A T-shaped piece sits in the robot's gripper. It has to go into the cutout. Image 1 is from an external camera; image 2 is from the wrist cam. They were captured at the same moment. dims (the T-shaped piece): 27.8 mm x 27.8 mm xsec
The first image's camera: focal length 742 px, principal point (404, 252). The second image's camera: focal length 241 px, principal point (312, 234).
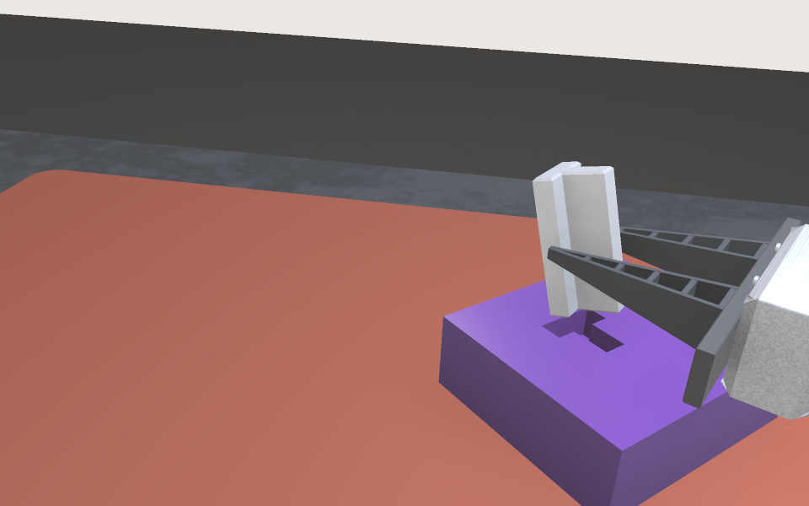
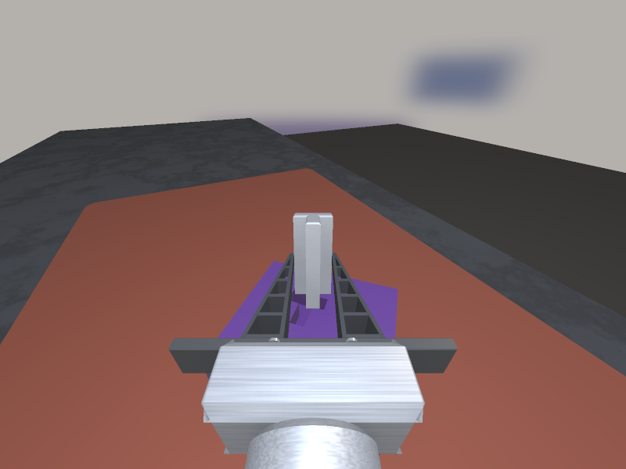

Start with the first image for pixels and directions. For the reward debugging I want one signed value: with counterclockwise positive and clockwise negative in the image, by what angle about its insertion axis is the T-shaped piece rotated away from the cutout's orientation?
19°
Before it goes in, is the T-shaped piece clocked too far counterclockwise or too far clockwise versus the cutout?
counterclockwise
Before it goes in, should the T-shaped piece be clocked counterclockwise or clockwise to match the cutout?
clockwise
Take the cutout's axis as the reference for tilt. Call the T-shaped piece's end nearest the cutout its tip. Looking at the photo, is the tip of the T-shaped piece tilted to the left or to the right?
To the right.
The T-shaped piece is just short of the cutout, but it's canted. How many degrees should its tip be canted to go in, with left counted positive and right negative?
+15°
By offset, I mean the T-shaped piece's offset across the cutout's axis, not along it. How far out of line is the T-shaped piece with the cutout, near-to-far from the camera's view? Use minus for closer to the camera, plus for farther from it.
+7.5 mm
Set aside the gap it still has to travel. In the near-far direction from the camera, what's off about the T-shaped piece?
It's too far from the camera.
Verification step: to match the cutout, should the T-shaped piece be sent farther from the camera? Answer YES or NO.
NO
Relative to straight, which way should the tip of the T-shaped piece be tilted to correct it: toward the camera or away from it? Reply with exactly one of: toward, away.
away
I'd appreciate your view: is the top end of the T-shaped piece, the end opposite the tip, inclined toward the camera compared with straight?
No
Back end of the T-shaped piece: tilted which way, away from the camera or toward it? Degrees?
Away from the camera, 5°
